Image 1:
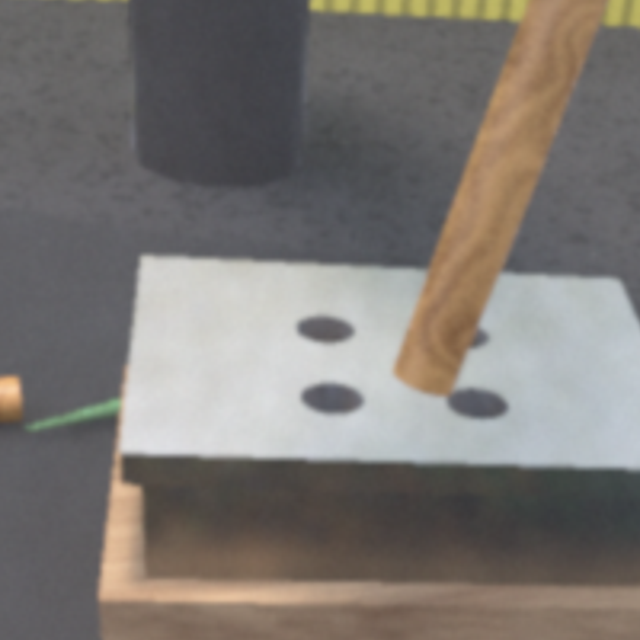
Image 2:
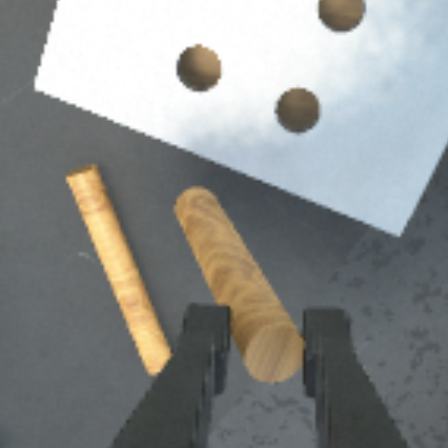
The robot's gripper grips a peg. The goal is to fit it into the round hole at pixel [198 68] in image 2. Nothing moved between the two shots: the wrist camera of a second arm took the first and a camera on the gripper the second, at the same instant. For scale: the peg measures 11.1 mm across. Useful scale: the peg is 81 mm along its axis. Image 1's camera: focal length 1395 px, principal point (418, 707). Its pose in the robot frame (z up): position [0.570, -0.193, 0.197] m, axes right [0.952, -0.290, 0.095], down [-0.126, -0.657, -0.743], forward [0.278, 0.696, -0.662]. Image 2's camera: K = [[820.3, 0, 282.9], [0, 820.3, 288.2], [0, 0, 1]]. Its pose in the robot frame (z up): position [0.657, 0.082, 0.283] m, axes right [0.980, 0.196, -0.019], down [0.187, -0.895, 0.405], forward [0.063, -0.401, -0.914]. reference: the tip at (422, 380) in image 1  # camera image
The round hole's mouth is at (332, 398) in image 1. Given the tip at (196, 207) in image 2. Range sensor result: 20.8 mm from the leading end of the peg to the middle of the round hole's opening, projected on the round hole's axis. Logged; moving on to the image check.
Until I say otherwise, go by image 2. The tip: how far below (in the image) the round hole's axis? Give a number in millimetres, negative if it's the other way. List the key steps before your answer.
Tip at (196, 207), round hole at (198, 68)
Gap along the axis ≈ 20.8 mm
Pushed straight in, it lands at (205, 184)
Its miss has a component of 116.0 px toward the bottom of the picture
Scale that way ≈ 3.6 px/mm
Offset = 116.0 / 3.6 = 32.2 mm
Answer: +32.2
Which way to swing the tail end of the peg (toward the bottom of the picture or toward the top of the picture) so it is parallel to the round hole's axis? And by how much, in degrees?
Up, 1°
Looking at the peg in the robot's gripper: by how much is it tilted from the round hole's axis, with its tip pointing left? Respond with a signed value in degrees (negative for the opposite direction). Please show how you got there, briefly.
Tip at (196, 207)
50 mm back along its center line: (237, 284)
If it were straight, that would be at (168, 284)
The difference has a component of 68.0 px right
At about 4.84 px/mm, that's 68.0 / 4.84 = 14.0 mm
Its tail end leans asin(14.0 / 50) = 16° that way, so its tip points left
Answer: +16
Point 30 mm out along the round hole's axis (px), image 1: (341, 251)
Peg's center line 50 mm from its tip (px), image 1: (535, 86)
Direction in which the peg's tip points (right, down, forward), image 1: [-0.34, 0.78, 0.53]
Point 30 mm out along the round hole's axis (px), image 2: (184, 89)
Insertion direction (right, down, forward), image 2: [0.02, -0.41, 0.91]
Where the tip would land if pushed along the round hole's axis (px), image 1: (411, 483)
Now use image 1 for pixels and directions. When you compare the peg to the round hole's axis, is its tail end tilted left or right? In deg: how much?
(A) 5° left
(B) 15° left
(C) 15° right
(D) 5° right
C
